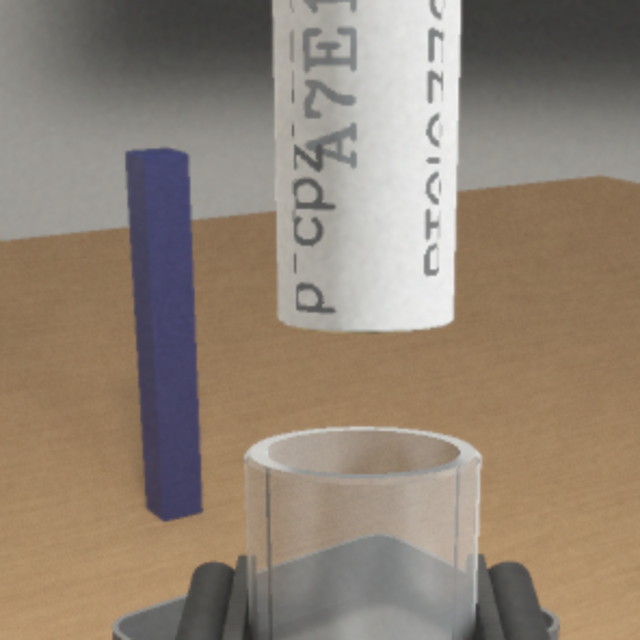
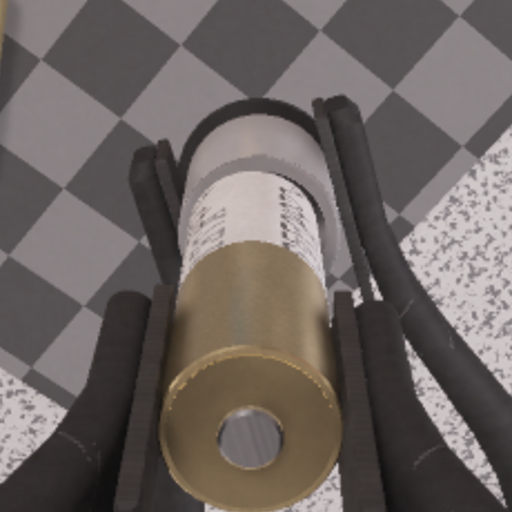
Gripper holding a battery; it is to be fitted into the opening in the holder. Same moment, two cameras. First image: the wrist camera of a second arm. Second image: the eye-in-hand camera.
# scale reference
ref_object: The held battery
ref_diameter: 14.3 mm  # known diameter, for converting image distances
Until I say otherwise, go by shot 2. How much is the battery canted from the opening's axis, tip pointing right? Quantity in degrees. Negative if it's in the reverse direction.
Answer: 0
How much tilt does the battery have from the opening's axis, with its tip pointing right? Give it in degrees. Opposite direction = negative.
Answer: 0
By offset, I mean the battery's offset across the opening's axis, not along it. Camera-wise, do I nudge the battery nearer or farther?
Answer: farther
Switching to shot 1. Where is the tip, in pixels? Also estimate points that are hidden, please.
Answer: (365, 322)
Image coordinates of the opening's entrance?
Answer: (362, 450)
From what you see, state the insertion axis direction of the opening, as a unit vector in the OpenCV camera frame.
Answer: [0.00, 0.95, 0.32]
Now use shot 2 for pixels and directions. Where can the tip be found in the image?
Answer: (252, 232)
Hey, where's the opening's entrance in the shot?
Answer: (259, 236)
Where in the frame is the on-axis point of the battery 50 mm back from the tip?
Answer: (250, 433)
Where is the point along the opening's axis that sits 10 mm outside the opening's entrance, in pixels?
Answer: (259, 263)
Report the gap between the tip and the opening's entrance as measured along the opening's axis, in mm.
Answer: 9.9 mm
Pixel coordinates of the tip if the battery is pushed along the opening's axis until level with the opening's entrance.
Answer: (253, 207)
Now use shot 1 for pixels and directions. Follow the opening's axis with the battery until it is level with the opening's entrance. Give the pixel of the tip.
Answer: (365, 440)
